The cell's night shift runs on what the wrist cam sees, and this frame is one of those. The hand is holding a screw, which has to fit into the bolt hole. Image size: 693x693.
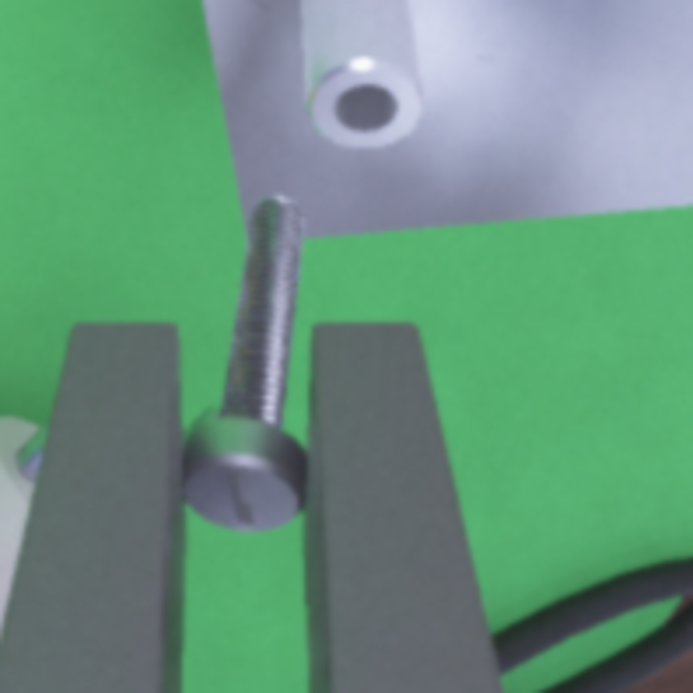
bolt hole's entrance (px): (366, 108)
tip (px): (279, 214)
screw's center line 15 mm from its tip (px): (254, 395)
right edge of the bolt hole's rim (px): (398, 106)
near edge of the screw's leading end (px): (277, 194)
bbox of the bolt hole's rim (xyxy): [333, 84, 398, 132]
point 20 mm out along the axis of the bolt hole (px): (388, 318)
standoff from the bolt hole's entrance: 10.9 mm
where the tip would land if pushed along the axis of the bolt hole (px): (276, 109)
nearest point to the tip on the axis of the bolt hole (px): (377, 213)

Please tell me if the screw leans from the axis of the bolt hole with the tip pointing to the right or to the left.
right

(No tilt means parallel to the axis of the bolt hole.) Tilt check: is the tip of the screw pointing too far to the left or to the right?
right
